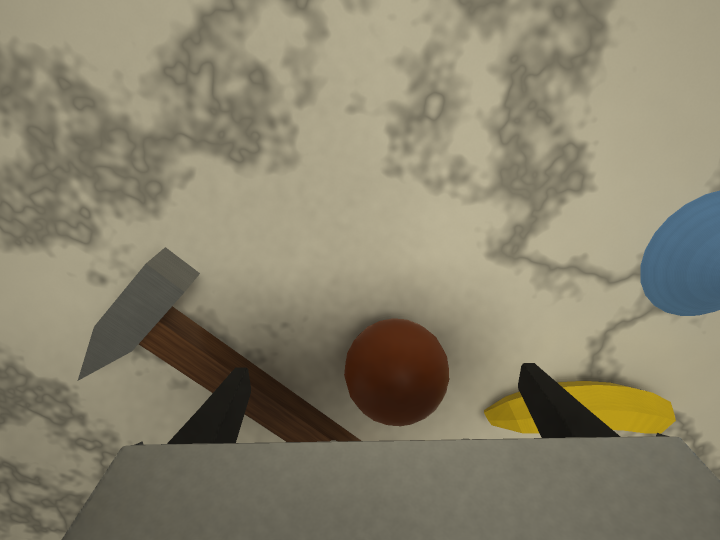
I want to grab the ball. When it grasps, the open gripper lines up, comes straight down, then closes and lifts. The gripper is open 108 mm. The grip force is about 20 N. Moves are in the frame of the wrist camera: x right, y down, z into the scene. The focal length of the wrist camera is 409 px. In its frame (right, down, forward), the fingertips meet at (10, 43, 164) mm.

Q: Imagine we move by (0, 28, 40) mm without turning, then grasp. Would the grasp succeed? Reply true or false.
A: false

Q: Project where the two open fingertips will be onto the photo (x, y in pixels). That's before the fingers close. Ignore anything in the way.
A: (271, 413) and (488, 409)

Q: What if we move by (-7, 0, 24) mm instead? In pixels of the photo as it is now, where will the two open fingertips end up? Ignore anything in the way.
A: (248, 365) and (484, 361)

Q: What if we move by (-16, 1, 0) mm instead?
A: (209, 381) and (479, 377)
